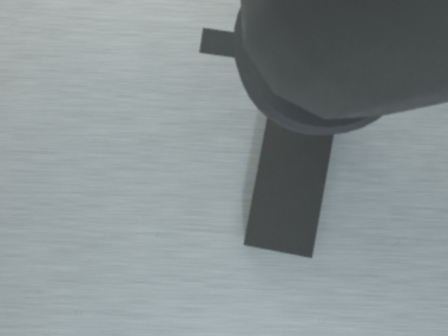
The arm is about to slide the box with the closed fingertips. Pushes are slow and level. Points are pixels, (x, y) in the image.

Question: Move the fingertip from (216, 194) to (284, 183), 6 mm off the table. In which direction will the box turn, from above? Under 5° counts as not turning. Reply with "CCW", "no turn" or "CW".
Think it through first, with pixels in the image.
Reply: In the image, it goes mostly right.
The center of mass is at (289, 184).
The push's line passes through the center of mass.
Pushing right, through the center of mass, slides it with almost no turn.
Answer: no turn
